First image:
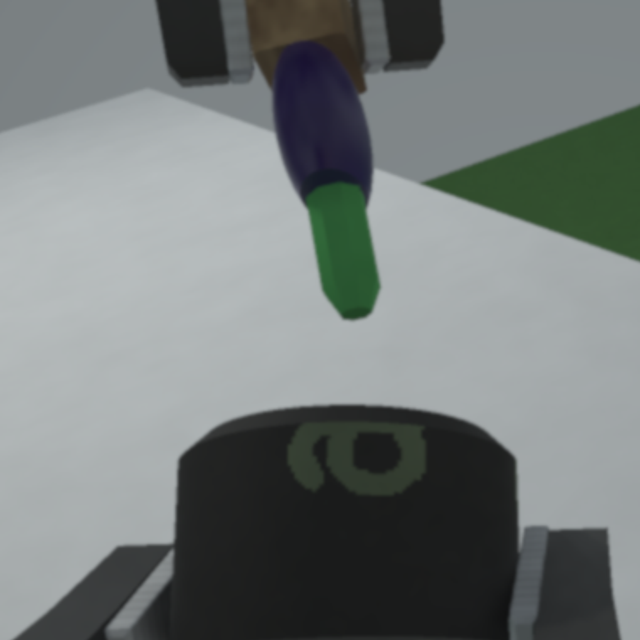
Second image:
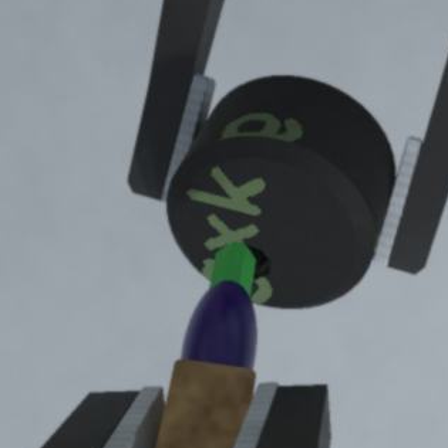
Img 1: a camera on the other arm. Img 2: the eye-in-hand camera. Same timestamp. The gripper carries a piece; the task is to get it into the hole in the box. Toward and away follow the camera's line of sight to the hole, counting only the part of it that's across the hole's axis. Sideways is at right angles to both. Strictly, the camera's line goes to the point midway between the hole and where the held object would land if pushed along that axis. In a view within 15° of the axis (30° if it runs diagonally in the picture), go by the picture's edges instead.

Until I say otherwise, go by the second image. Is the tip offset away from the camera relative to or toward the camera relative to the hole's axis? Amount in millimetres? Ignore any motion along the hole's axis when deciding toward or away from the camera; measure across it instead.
10.8 mm toward

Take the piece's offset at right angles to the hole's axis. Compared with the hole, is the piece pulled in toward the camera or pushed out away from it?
Pulled in

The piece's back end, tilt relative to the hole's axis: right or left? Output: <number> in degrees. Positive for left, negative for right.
-9.9

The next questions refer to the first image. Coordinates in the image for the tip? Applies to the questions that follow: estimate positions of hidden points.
(356, 314)

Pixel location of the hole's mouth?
(380, 460)

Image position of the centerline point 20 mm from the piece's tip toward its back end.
(320, 119)

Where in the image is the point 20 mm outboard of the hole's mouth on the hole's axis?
(380, 265)

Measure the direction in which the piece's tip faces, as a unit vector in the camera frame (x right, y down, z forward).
[0.21, 0.93, -0.29]

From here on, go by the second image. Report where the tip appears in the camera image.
(237, 249)

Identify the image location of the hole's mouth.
(250, 262)

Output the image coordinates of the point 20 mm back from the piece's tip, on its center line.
(217, 362)

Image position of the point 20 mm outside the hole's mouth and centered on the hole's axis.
(206, 358)

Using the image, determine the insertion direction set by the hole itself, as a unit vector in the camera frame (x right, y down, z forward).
[0.16, -0.62, 0.76]

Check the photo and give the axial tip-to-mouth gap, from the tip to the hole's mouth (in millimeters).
10.6

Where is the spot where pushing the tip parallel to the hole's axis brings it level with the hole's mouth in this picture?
(259, 202)

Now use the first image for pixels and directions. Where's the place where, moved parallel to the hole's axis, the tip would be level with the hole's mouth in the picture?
(355, 428)

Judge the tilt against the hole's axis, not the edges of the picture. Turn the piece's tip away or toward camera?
away

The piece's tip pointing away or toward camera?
toward
